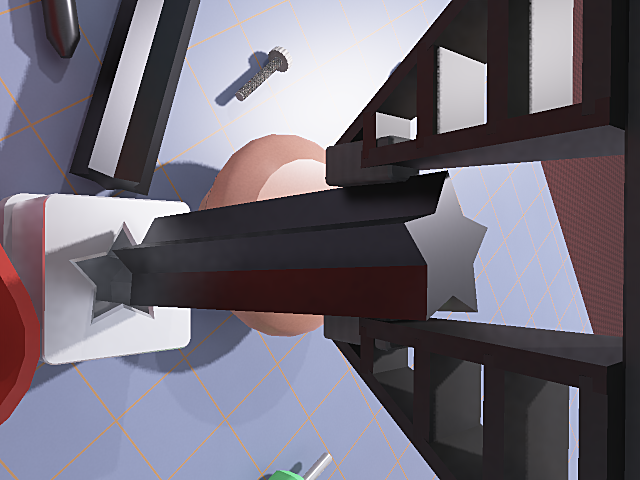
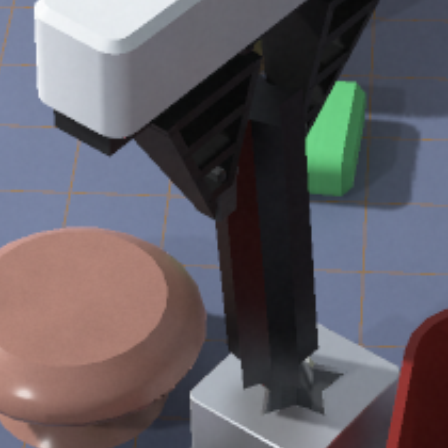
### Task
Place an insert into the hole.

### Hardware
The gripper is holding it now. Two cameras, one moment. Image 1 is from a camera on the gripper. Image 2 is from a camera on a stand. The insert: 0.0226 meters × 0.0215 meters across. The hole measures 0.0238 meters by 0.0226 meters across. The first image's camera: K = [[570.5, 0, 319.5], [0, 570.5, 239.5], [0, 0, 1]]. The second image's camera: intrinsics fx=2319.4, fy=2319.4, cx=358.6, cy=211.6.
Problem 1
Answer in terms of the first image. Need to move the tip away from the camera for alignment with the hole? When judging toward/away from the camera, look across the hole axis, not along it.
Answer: no
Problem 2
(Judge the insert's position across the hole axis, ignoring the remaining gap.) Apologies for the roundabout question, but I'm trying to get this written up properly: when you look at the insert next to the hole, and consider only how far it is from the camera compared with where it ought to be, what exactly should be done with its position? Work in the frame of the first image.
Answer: Move it closer to the camera
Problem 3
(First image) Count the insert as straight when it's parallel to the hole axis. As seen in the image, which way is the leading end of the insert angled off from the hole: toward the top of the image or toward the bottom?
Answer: bottom
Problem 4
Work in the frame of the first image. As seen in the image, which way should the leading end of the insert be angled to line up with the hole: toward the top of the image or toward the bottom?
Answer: top
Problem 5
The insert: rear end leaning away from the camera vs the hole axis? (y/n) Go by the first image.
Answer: yes
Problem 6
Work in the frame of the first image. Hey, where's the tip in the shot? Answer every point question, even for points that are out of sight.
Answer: (155, 264)
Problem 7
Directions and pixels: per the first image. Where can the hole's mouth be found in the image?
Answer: (123, 276)
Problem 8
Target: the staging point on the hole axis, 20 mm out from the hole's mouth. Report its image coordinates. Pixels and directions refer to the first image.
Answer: (162, 278)
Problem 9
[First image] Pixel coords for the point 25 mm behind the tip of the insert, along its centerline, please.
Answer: (213, 262)
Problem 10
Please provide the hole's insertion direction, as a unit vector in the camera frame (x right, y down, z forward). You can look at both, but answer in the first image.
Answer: [-0.69, 0.02, 0.73]
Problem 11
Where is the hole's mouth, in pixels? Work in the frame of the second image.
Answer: (295, 381)
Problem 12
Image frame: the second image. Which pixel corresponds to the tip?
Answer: (272, 360)
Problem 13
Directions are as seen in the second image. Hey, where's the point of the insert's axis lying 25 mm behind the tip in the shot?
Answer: (267, 289)
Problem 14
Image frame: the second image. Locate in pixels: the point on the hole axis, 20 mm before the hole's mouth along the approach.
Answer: (295, 326)
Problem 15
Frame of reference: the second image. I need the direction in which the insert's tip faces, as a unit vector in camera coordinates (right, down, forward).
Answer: [0.03, 0.73, 0.69]
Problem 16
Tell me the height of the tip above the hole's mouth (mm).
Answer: 7.4
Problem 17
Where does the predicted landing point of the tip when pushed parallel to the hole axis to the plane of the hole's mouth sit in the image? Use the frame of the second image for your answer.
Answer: (273, 380)
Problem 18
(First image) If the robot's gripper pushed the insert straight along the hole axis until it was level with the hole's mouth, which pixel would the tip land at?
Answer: (141, 264)
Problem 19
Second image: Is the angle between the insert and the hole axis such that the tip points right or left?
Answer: right
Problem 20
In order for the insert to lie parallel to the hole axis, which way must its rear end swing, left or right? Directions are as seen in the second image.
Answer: right
